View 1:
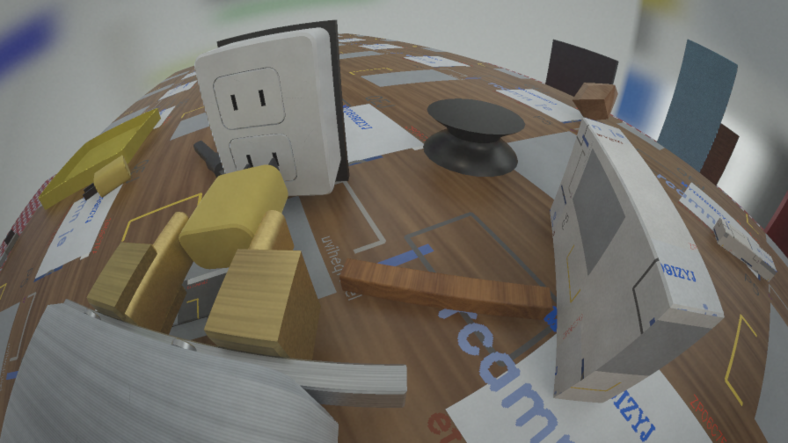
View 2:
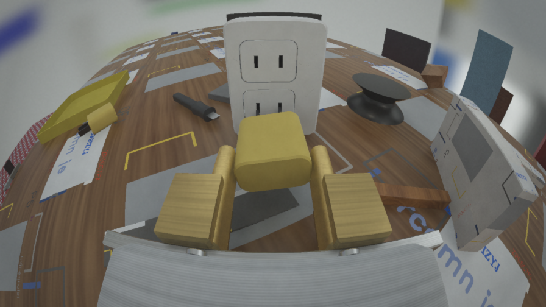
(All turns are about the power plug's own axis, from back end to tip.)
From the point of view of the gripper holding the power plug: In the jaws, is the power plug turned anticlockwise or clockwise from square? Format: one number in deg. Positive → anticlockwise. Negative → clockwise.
7
